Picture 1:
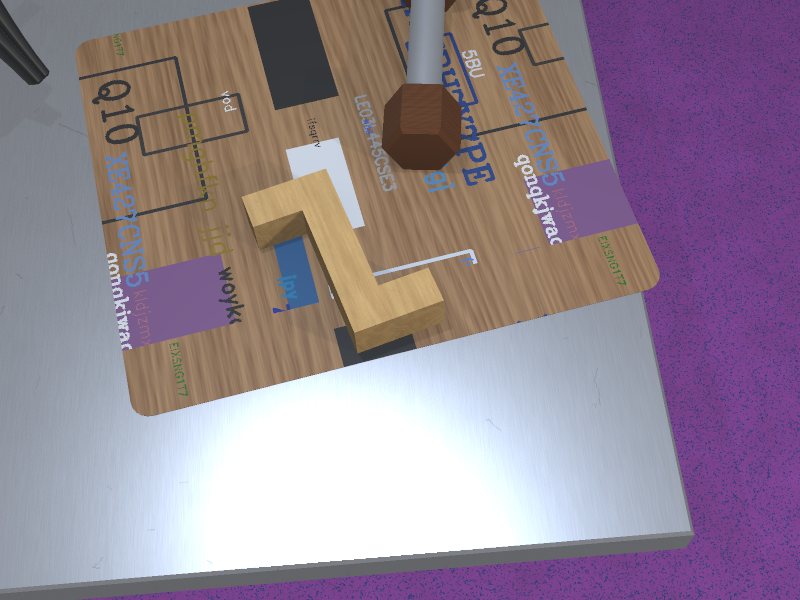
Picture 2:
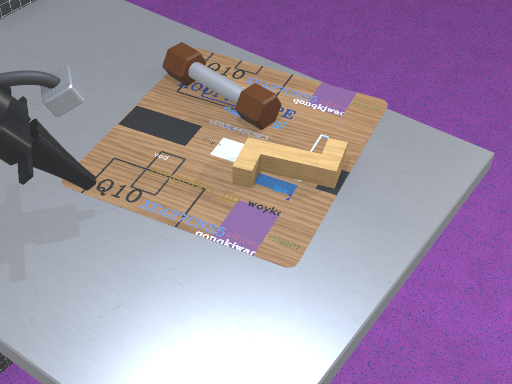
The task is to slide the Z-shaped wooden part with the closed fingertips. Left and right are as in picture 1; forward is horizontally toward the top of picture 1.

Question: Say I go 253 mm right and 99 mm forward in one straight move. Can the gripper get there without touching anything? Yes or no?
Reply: No
